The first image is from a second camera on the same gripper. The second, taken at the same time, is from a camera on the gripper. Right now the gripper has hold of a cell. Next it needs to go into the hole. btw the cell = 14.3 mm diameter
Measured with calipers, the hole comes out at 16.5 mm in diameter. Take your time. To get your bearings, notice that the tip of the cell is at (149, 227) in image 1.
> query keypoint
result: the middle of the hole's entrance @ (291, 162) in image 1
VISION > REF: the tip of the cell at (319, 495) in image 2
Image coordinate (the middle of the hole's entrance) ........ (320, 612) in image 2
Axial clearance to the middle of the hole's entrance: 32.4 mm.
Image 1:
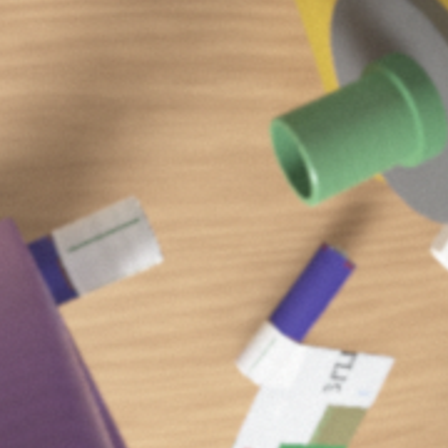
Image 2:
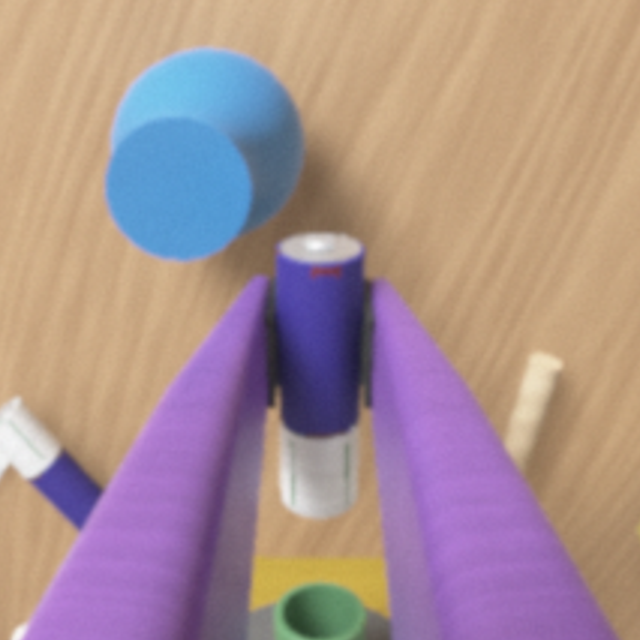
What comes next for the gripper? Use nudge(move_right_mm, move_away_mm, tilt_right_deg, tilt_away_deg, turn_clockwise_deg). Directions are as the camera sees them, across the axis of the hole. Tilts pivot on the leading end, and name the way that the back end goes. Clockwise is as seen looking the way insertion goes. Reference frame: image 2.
nudge(0.1, -0.5, 0, 0, 0)
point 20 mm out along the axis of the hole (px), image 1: (205, 202)
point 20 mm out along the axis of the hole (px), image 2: (320, 545)
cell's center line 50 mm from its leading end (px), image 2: (320, 247)
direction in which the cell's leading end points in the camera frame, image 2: [-0.02, 0.94, 0.35]
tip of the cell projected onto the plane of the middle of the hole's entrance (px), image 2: (319, 610)
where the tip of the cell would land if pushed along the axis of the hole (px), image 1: (290, 162)
